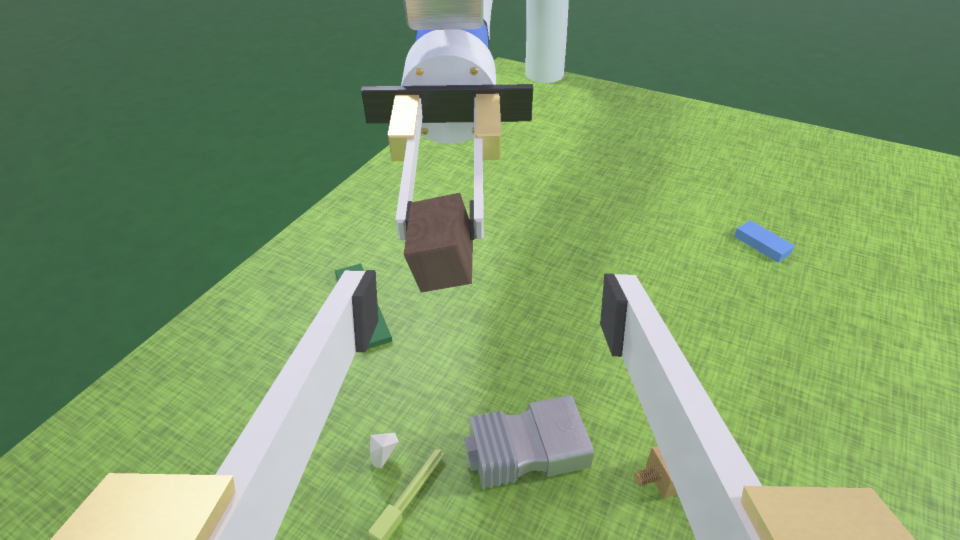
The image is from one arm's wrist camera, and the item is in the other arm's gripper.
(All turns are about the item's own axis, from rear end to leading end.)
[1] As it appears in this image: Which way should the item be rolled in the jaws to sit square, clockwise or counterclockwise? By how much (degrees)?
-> 14° clockwise
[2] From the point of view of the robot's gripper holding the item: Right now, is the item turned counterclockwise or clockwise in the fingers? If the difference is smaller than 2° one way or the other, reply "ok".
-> clockwise
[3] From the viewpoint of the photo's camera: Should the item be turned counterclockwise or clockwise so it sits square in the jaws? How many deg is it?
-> 14° clockwise
